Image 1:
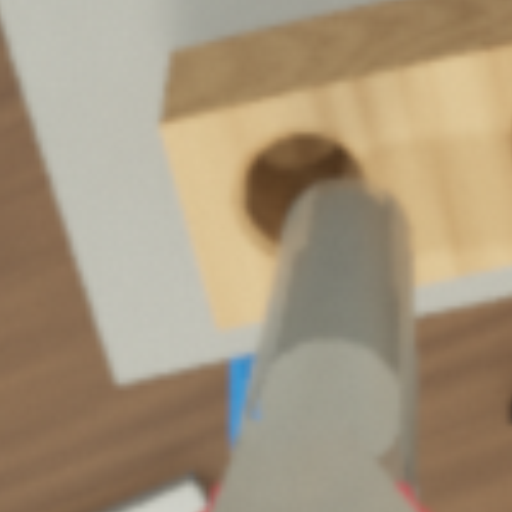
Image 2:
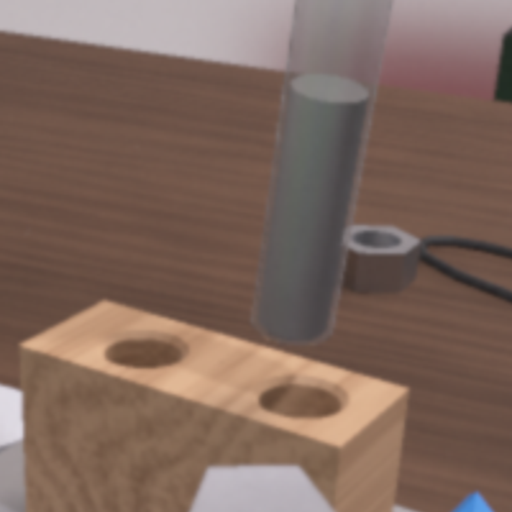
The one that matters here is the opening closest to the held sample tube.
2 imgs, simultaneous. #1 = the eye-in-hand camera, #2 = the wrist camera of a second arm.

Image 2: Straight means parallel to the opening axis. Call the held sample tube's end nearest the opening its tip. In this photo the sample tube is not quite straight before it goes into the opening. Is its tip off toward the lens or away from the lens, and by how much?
Away from the lens, 5.2°

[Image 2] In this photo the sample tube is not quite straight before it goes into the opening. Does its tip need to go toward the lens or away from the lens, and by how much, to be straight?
Toward the lens, 5.2°

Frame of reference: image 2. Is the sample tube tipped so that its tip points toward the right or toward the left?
Its tip points toward the left.

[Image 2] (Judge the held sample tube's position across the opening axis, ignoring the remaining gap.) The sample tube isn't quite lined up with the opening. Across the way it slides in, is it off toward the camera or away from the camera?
away

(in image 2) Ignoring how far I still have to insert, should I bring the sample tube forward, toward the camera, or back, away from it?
I should bring it forward.

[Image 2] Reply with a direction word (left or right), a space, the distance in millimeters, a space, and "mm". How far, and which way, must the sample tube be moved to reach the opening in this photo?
right 4 mm

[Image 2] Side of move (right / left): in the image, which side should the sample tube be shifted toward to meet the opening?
Right

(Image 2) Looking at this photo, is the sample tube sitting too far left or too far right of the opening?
It's sitting too far left.
